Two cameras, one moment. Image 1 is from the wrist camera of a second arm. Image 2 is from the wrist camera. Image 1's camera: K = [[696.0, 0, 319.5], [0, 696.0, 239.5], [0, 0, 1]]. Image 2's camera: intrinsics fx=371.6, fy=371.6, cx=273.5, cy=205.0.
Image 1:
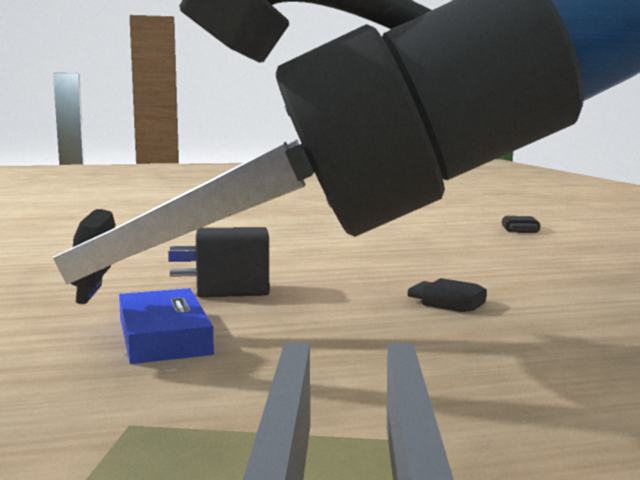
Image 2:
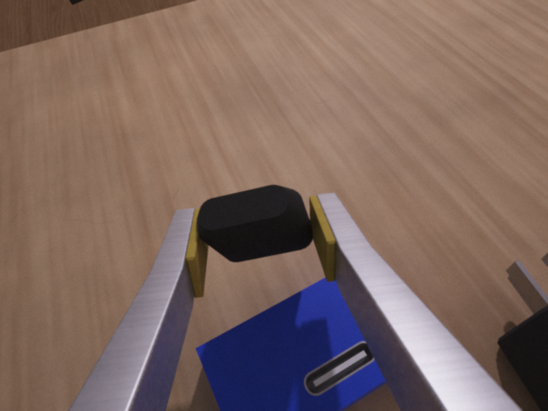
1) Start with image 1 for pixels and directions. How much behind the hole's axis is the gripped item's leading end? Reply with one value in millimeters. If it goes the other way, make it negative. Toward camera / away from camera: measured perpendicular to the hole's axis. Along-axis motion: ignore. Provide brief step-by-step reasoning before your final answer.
Image 1: lower end at (88, 293), hole at (180, 304)
Image 2: lower end at (273, 247), hole at (340, 367)
Let g be the gap along the axis, d the offset away from image 1's camera, and s the offset to the right in image 1
s ≈ -40.7 mm
In image 1 it looks 7.1 mm out along the axis: 0.96 g + 0.29 d + 0.02 s = 7.1
In image 2 it looks 25.8 mm out along the axis: 0.23 g + 0.74 d - 0.63 s = 25.8
Solving: g = 9.0 mm, d = -2.6 mm
So: -2.6
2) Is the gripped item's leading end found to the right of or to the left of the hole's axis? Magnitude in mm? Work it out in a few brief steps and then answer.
Lower end at (88, 293), hole at (180, 304)
Gap along the axis ≈ 9.0 mm
Pushed straight in, it lands at (90, 312)
Its miss has a component of 90.4 px to the left
Scale that way ≈ 2.22 px/mm
Offset = 90.4 / 2.22 = 40.7 mm
So: 40.7 mm left
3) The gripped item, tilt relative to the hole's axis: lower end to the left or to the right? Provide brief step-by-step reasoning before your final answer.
Lower end at (88, 293)
30 mm back along its center line: (95, 233)
If it were straight, that would be at (85, 228)
The difference has a component of 10.6 px to the right
At about 2.38 px/mm, that's 10.6 / 2.38 = 4.5 mm
Its back end leans asin(4.5 / 30) = 9° that way, so its lower end points to the left
So: left
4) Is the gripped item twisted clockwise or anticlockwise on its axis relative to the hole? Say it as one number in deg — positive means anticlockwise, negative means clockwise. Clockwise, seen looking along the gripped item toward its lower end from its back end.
-22
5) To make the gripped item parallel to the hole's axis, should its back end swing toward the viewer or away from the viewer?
away
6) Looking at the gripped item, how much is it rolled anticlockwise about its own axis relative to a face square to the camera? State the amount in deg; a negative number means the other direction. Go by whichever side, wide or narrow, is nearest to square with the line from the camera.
-18
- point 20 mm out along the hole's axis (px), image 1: (178, 263)
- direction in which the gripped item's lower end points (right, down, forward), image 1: [-0.21, 0.91, 0.36]
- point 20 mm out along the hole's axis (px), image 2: (346, 349)
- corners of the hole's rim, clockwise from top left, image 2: (302, 378), (366, 340), (377, 356), (312, 397)
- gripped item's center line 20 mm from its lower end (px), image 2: (259, 229)
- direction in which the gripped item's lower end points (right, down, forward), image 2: [0.20, 0.37, 0.91]
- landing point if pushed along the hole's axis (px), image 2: (275, 260)
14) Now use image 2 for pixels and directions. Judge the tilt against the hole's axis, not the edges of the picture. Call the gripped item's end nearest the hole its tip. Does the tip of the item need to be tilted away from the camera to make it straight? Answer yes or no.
no
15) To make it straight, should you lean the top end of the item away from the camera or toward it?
away
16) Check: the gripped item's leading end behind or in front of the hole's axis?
behind
